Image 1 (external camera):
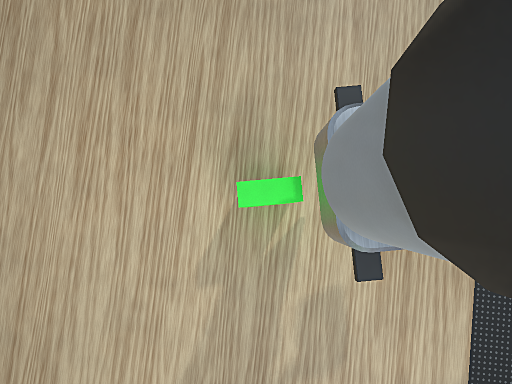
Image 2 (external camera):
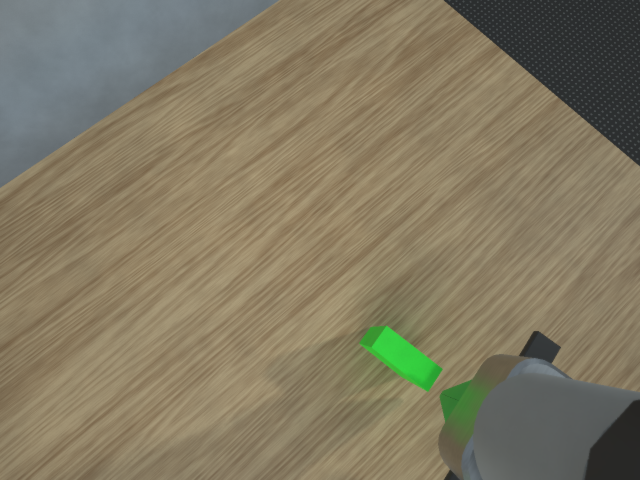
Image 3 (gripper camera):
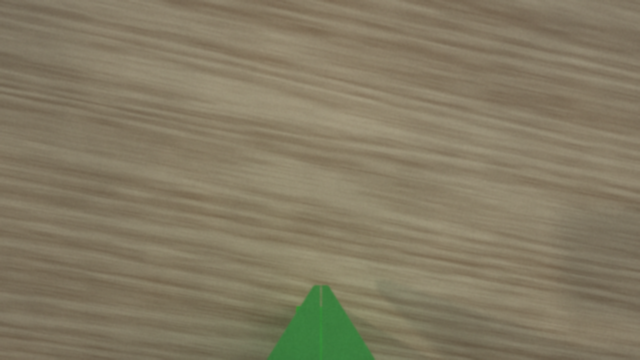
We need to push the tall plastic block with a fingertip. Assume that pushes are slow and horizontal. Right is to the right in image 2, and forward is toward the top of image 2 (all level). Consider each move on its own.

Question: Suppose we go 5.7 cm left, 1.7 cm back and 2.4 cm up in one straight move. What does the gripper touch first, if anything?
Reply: Nothing

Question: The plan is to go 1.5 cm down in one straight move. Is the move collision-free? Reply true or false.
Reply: true

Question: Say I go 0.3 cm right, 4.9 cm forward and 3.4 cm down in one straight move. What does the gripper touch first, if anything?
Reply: The tall plastic block

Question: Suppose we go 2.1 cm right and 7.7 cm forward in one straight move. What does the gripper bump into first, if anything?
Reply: Nothing
